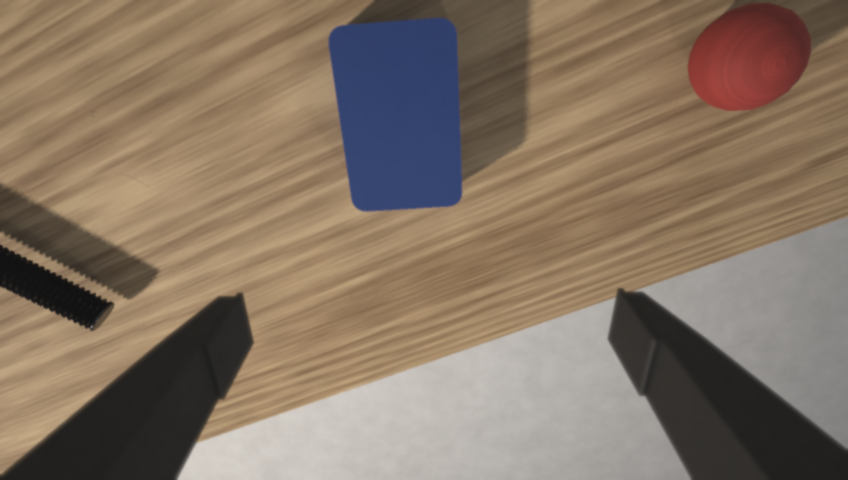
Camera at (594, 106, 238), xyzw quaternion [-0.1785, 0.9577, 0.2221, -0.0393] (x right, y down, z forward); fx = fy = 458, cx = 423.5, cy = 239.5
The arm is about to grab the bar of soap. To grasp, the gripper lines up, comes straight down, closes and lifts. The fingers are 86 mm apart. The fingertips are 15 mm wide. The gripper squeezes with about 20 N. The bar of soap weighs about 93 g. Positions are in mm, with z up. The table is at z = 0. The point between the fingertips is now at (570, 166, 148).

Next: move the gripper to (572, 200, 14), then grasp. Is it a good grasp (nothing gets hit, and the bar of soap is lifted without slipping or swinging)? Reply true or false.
false
